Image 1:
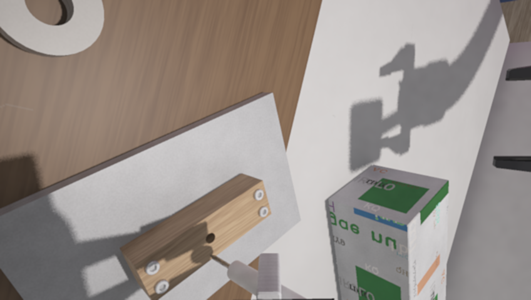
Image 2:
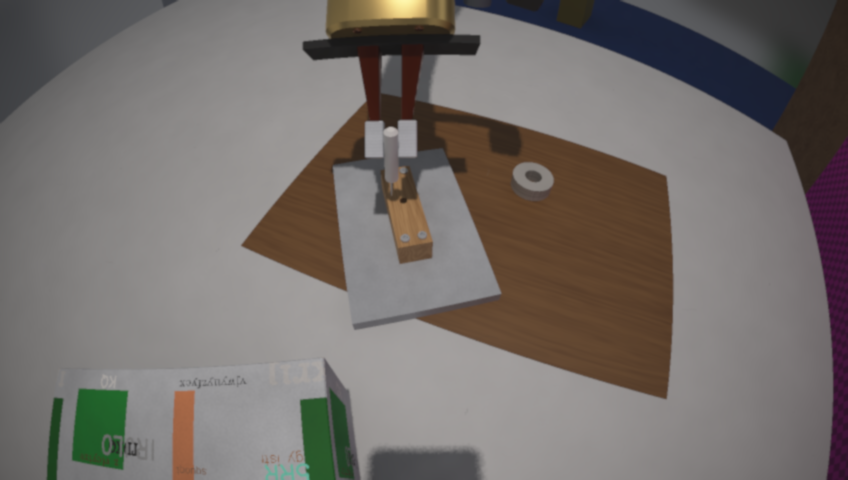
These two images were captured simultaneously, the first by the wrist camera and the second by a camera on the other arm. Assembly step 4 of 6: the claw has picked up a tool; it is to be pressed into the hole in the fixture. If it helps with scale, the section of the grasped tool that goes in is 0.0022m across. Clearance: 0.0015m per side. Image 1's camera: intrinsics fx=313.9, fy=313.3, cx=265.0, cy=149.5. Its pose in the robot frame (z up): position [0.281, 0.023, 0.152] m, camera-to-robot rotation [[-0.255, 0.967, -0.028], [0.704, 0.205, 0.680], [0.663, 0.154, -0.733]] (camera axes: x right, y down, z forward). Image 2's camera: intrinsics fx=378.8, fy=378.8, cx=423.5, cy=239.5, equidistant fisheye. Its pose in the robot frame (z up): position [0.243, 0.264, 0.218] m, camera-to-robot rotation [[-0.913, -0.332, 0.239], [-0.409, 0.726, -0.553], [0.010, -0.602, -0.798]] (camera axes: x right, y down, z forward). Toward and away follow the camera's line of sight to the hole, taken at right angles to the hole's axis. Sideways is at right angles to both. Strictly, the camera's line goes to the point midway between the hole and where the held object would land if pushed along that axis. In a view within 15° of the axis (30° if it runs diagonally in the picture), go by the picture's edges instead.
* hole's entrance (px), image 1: (210, 238)
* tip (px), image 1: (210, 254)
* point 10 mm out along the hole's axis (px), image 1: (222, 246)
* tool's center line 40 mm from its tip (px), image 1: (270, 291)
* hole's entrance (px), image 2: (403, 200)
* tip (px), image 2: (392, 197)
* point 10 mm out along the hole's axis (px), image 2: (402, 190)
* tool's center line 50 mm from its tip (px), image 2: (390, 140)
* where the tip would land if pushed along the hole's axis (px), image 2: (392, 198)
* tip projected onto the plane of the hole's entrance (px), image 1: (208, 253)

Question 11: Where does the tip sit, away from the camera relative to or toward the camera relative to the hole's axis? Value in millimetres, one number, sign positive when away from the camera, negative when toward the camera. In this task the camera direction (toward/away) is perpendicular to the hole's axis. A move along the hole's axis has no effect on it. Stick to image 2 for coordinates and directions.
2.6

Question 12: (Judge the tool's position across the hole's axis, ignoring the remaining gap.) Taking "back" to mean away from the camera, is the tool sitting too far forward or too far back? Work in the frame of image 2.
too far back

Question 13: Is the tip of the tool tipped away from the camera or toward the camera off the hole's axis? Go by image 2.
away

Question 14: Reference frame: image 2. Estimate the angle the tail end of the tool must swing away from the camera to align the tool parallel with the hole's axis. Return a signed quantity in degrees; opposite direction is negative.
3

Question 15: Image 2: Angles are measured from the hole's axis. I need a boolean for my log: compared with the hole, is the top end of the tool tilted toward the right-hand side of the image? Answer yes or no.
yes
